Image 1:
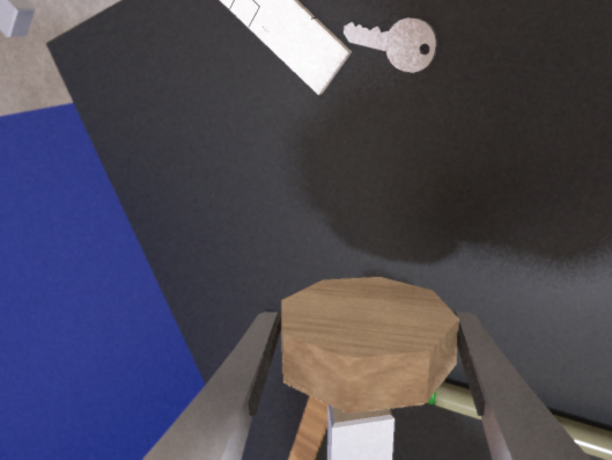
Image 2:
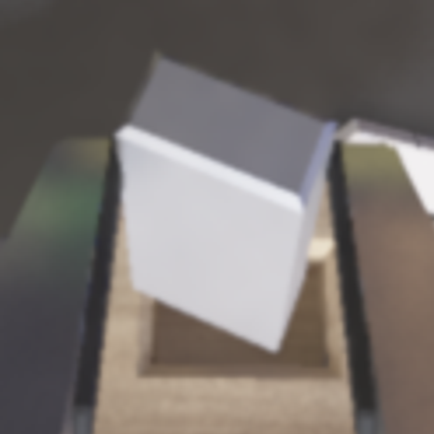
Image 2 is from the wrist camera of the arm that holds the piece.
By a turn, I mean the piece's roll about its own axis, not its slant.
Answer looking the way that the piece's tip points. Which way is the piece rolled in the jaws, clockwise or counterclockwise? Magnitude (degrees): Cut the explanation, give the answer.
Clockwise, 22.1°

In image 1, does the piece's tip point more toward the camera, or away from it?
Toward

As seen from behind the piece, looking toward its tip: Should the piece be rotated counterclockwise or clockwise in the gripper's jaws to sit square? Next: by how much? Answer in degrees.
Counterclockwise, 22.1°

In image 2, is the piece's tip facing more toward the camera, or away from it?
Away
